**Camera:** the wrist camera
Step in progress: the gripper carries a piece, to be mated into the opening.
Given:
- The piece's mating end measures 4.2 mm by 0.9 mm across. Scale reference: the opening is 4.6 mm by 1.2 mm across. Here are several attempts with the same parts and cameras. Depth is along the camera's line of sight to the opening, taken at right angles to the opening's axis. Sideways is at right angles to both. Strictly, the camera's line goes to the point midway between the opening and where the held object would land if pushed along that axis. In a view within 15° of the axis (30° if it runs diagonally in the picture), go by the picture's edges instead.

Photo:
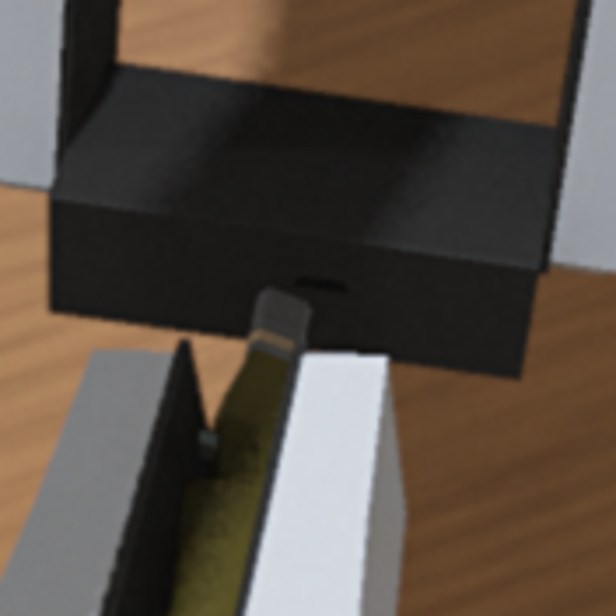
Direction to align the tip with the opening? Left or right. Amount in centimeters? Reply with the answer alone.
0.23 cm right
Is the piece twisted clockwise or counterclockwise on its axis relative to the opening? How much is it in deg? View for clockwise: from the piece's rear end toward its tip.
20° clockwise
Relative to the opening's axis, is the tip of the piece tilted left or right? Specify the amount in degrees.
3° left
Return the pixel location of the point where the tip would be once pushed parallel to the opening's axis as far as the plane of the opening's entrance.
[291, 281]
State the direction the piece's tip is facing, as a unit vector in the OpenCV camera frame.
[0.01, -0.58, 0.81]

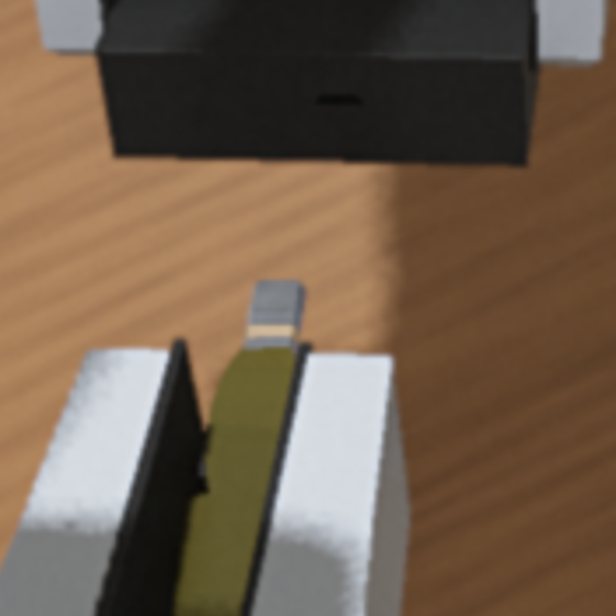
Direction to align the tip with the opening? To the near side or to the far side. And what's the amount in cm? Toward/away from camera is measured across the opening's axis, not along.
0.24 cm to the far side
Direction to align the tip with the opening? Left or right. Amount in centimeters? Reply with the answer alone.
0.07 cm right
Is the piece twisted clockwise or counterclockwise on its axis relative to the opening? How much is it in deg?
0°
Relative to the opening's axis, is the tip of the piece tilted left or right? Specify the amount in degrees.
5° left
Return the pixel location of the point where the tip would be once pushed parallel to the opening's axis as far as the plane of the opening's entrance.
[337, 76]
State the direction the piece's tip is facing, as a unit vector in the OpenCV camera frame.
[0.00, -0.66, 0.76]

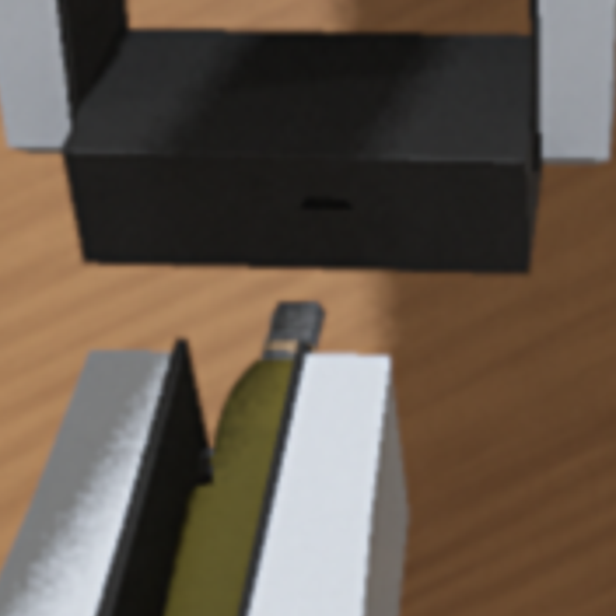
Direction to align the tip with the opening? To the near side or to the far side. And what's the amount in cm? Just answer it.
0.00 cm
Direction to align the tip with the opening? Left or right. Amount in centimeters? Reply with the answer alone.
0.00 cm
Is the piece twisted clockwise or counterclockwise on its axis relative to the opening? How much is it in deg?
0°
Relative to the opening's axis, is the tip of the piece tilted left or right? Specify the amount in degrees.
0°
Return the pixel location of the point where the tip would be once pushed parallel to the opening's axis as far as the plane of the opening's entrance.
[326, 204]
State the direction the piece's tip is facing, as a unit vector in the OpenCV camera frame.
[0.05, -0.55, 0.83]

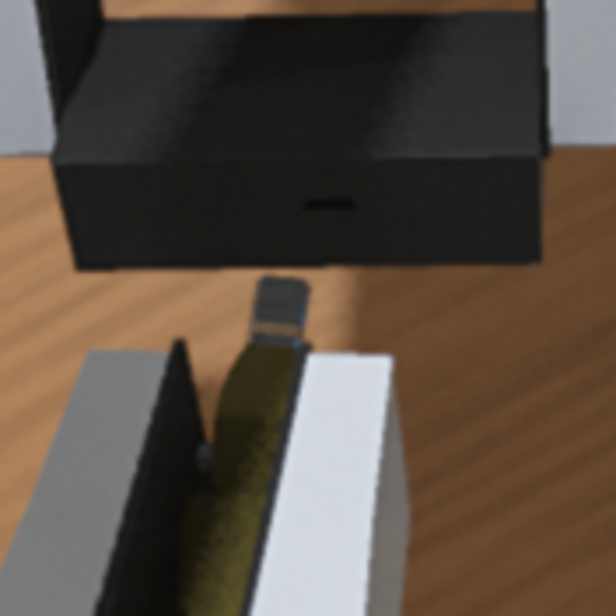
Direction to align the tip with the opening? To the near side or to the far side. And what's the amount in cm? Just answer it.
0.15 cm to the near side
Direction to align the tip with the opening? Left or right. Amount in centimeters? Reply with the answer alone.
0.26 cm right
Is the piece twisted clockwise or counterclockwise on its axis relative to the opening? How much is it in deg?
9° clockwise
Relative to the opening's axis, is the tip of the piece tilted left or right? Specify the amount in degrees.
0°
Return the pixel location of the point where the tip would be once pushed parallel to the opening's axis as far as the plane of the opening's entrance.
[294, 213]
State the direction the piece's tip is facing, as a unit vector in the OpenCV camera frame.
[0.01, -0.68, 0.74]

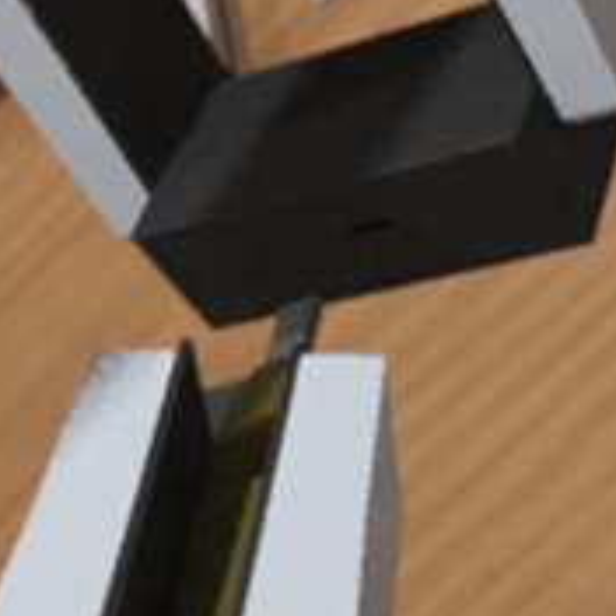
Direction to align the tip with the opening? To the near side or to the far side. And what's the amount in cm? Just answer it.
0.29 cm to the near side
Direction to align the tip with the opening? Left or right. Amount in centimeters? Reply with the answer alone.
0.28 cm right
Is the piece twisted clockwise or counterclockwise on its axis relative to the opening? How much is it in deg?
0°
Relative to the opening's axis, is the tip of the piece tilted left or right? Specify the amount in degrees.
5° left
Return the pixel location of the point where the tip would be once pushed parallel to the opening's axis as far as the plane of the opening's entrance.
[328, 235]
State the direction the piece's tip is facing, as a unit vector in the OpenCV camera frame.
[0.05, -0.55, 0.83]

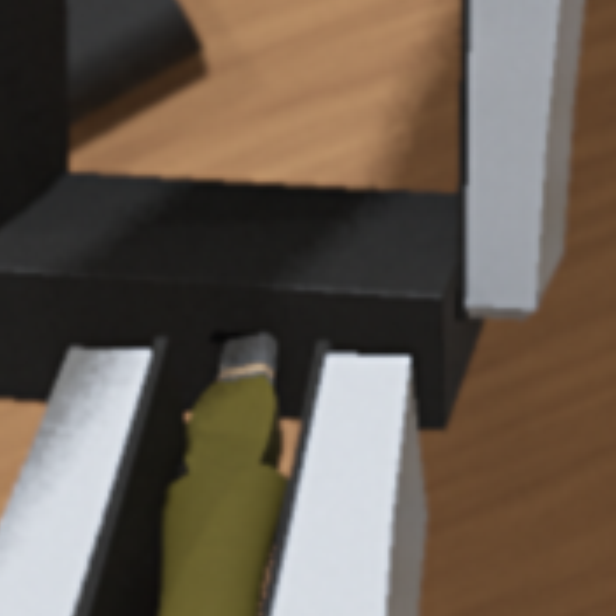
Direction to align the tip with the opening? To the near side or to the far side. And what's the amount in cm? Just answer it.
0.14 cm to the far side
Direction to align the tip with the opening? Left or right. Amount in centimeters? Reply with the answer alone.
0.10 cm left
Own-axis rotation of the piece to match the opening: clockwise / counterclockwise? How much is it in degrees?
10° clockwise
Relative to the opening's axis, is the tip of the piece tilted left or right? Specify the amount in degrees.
10° left
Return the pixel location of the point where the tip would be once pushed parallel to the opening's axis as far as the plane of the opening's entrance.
[254, 332]
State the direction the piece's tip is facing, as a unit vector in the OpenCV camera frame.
[-0.09, -0.36, 0.93]

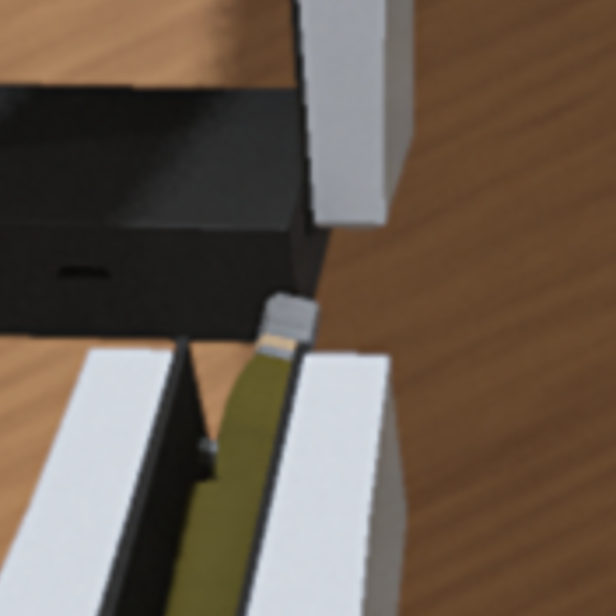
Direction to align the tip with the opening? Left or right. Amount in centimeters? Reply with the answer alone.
1.61 cm left
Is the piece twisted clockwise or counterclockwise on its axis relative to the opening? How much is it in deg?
15° clockwise
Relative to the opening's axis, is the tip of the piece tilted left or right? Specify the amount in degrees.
1° left
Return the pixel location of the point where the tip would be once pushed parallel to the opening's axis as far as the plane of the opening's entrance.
[301, 283]
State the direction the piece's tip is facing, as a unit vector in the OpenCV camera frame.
[0.04, -0.57, 0.82]

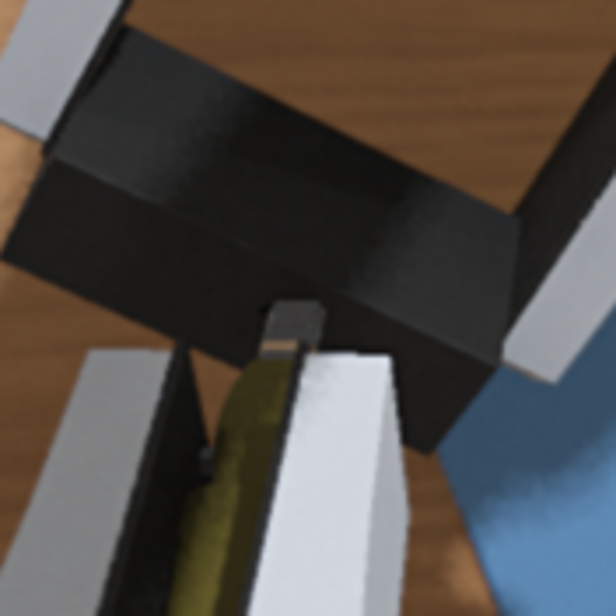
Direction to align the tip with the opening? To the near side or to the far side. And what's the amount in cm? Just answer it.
0.20 cm to the far side
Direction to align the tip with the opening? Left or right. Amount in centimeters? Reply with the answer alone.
0.07 cm left
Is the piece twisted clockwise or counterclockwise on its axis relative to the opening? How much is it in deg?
31° counterclockwise
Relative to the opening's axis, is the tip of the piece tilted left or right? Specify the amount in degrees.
0°
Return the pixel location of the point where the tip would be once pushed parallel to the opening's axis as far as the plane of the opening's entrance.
[299, 301]
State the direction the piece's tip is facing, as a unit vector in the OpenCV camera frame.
[0.05, -0.55, 0.83]
